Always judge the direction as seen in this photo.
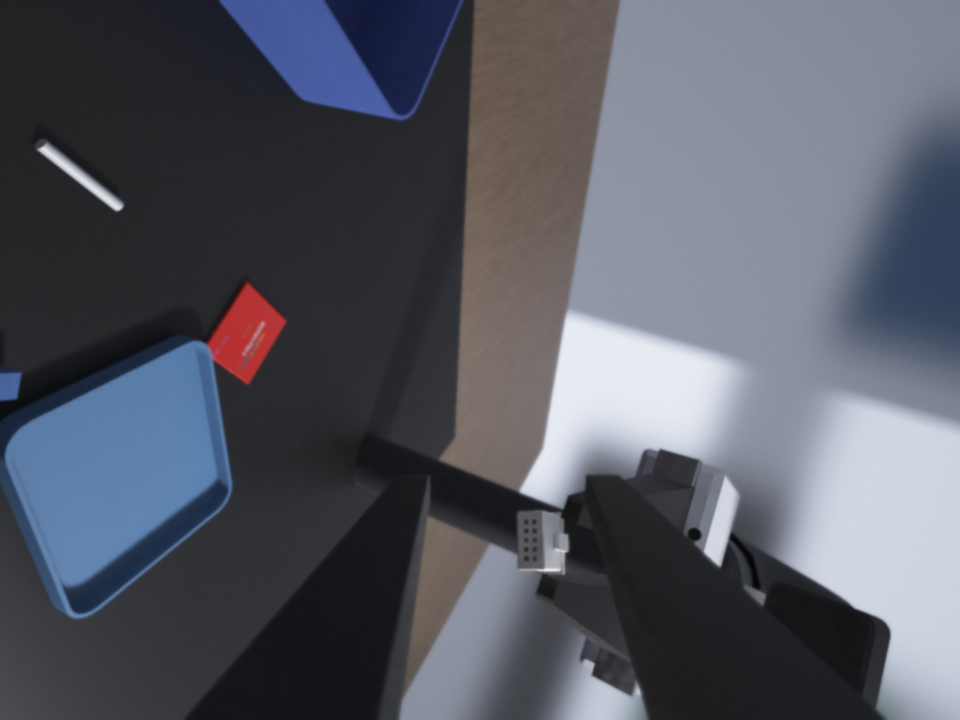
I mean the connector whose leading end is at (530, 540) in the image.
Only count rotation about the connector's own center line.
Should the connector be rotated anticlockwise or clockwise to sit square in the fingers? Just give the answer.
Clockwise
